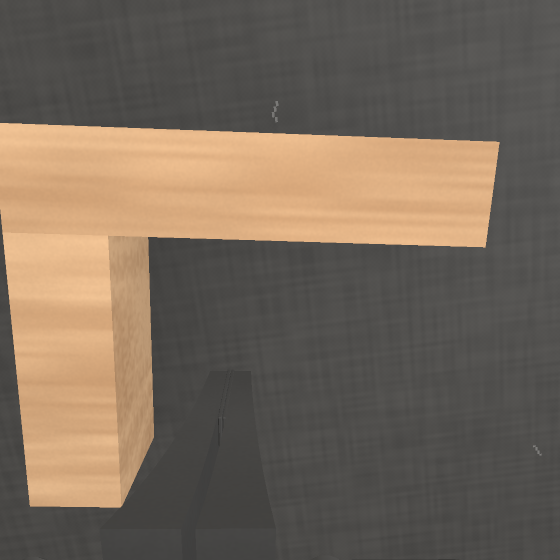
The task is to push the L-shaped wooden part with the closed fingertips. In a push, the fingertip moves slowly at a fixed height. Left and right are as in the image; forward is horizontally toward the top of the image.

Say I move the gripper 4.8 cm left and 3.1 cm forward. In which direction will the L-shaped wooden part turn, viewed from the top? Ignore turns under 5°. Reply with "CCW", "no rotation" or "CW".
CW

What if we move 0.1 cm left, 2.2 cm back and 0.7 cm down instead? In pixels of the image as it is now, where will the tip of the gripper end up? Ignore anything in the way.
[230, 449]

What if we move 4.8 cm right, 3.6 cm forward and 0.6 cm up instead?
[420, 266]

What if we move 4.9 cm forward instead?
[226, 215]

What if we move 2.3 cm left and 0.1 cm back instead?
[146, 397]
